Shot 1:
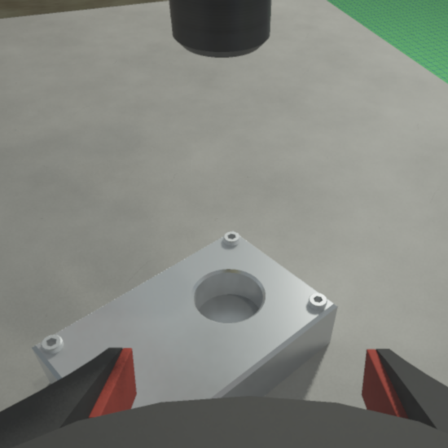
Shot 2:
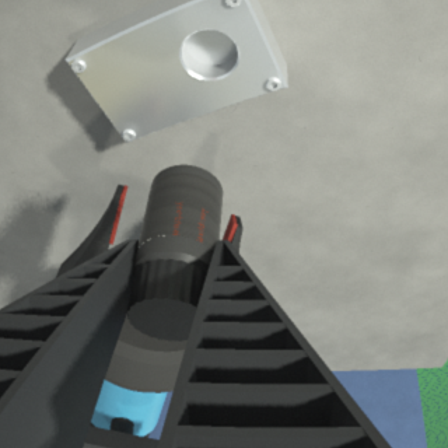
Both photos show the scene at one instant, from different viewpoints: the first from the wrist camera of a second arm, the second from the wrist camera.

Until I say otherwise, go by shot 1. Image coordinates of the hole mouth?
[228, 294]
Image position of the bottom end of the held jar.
[221, 41]
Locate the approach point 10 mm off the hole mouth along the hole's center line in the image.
[227, 275]
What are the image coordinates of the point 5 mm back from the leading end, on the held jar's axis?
[221, 18]
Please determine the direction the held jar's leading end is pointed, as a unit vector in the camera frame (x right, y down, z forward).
[-0.02, 0.67, 0.74]
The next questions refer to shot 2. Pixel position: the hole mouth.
[209, 55]
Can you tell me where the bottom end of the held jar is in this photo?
[187, 187]
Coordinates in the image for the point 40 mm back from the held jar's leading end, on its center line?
[172, 290]
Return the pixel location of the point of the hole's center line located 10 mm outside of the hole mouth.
[207, 66]
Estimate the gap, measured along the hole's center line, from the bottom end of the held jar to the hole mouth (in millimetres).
89 mm
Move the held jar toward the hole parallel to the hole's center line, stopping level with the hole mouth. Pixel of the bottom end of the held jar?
[210, 53]
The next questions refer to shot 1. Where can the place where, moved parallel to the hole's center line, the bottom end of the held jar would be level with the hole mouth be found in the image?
[229, 293]
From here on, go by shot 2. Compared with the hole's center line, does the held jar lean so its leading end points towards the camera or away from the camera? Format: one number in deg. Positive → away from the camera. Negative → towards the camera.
0.2
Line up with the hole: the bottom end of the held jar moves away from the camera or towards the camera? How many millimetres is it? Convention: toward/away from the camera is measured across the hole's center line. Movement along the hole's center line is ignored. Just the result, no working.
away, 1 mm
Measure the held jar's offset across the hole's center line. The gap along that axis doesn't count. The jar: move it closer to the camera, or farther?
Farther
